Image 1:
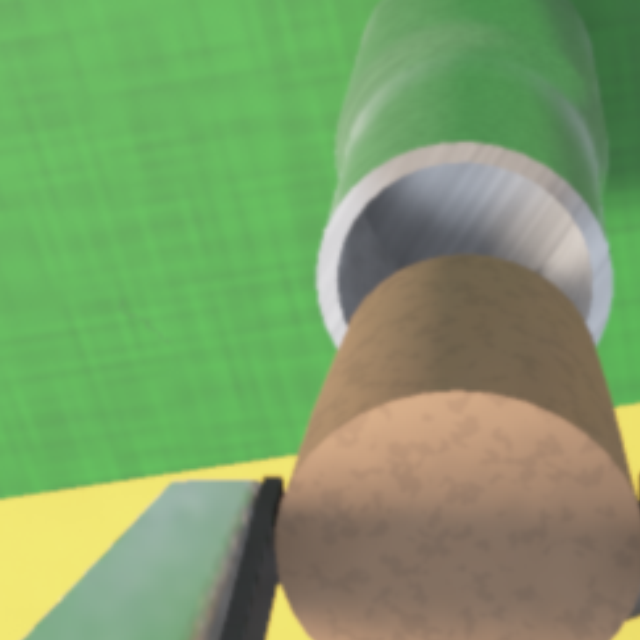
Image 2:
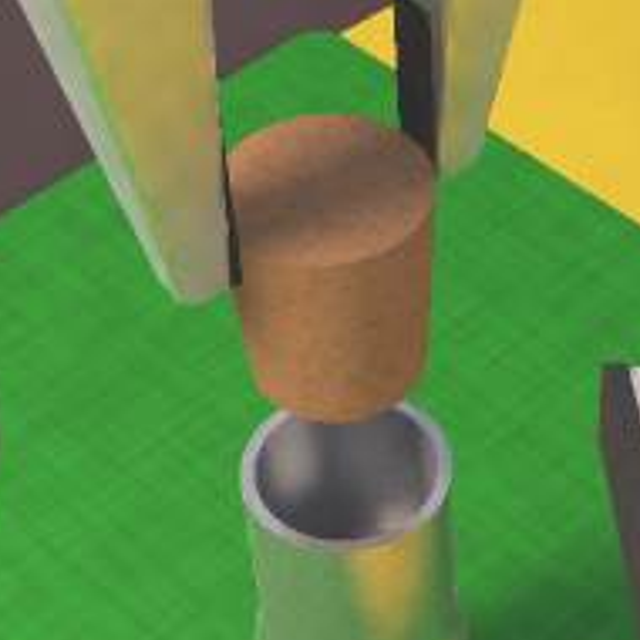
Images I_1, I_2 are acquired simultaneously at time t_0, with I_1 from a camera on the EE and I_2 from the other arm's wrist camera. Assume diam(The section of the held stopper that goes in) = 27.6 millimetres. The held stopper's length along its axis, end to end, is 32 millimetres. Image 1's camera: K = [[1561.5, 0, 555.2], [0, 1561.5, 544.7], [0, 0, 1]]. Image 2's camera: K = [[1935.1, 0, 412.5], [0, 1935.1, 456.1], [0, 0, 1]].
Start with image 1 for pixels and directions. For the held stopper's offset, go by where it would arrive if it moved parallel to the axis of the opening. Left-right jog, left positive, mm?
0.8 mm

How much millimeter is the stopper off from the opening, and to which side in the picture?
0.8 mm to the right

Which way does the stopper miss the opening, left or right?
right

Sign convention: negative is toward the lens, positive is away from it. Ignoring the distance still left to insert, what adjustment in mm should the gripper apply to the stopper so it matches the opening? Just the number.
0.8

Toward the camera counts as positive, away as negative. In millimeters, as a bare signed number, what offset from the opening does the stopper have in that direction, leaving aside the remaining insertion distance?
0.8
